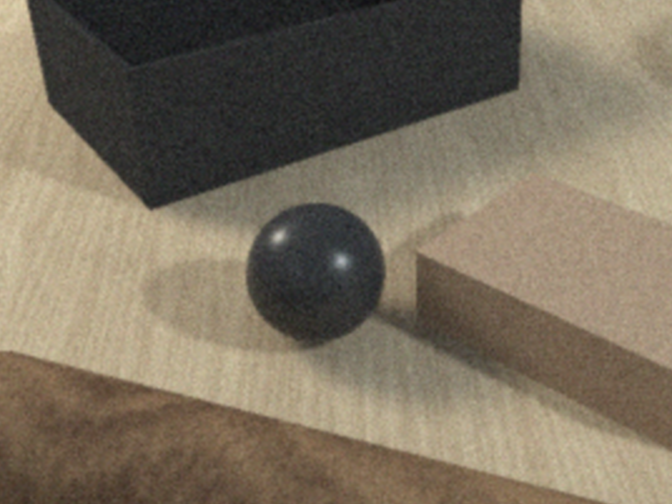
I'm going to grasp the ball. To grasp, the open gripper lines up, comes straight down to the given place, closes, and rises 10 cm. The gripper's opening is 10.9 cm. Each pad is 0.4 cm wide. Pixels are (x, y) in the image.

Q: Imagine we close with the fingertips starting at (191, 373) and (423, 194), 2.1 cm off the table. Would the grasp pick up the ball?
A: Yes.
